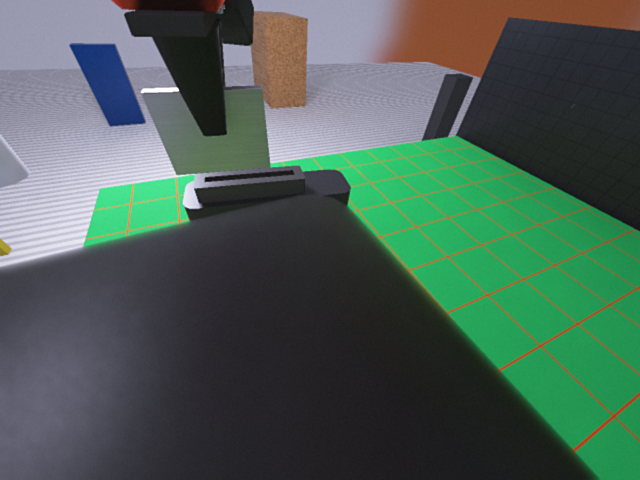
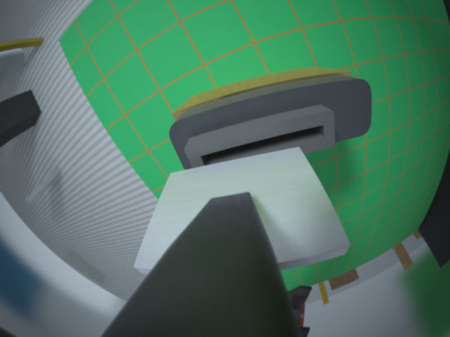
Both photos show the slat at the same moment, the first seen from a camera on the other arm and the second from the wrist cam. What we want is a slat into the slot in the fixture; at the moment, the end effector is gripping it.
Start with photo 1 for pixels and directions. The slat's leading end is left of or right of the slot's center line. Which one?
Left
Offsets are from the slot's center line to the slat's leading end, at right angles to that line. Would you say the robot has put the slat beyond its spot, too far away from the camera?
No
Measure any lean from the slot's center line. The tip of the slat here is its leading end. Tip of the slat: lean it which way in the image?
Left
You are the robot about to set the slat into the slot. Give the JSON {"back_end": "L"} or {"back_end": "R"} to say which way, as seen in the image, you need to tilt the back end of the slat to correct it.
{"back_end": "R"}
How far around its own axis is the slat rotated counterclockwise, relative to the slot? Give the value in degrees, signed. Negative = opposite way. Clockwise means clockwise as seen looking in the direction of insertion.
-2.0
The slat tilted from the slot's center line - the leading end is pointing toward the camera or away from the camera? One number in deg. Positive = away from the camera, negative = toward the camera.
+2.7
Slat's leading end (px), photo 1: (225, 169)
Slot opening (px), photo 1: (251, 175)
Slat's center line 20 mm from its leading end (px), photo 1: (218, 141)
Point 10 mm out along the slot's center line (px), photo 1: (249, 163)
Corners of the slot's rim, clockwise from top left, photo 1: (204, 177), (293, 170), (294, 174), (204, 182)
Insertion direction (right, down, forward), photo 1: [-0.06, 0.71, 0.70]
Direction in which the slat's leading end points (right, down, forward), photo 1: [-0.03, 0.67, 0.74]
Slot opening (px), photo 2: (264, 145)
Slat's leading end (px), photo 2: (233, 164)
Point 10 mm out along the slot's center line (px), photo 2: (268, 155)
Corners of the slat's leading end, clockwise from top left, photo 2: (170, 172), (298, 146), (299, 156), (175, 180)
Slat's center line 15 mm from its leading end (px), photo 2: (233, 186)
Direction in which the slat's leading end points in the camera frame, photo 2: [0.04, -0.58, 0.81]
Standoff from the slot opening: 0.0076 m
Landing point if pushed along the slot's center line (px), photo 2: (232, 156)
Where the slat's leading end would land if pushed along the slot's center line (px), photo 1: (227, 178)
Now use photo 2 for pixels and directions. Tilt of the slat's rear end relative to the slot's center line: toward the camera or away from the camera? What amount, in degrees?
Away, 2.9°
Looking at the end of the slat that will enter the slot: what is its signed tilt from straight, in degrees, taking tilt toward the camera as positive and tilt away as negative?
2.9°
